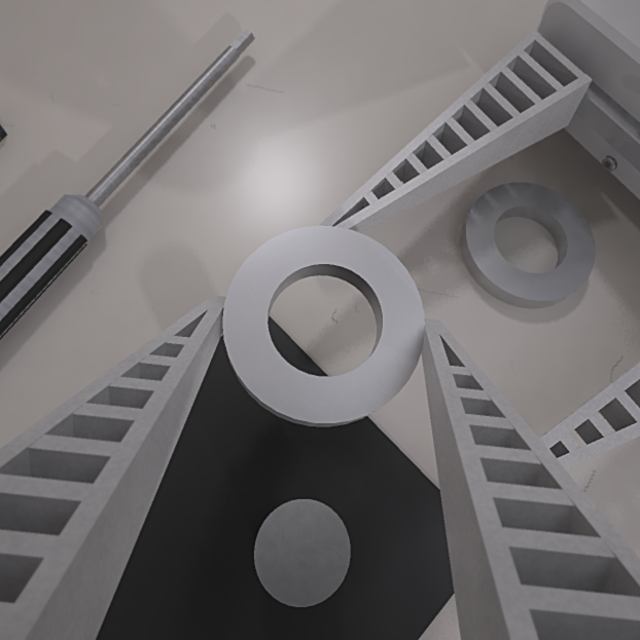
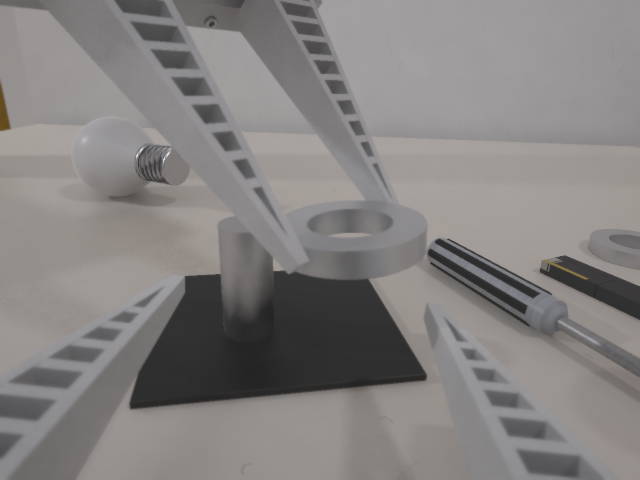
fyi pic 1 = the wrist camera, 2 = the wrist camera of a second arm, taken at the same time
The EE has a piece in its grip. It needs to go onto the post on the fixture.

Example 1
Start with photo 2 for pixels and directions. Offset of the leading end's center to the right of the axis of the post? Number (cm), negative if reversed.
3.26
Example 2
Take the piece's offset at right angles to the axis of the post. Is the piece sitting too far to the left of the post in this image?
No
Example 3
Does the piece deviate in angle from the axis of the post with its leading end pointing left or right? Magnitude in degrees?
right, 4.0°
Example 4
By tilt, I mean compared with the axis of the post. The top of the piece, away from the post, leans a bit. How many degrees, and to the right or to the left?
4.0° to the left
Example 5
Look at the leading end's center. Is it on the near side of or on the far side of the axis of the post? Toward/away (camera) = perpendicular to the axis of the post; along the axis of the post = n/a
near side
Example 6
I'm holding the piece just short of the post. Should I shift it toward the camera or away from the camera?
I should shift it away from the camera.
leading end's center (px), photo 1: (322, 327)
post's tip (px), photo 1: (302, 551)
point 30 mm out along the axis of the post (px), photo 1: (306, 559)
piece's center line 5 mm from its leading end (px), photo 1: (324, 321)
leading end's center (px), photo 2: (350, 247)
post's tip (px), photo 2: (245, 223)
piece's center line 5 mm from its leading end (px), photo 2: (350, 231)
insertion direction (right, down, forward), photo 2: [-0.02, 0.93, 0.36]
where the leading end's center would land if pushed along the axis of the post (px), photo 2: (350, 257)
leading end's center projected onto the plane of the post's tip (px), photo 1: (321, 331)
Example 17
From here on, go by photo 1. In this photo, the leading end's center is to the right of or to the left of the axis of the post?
right
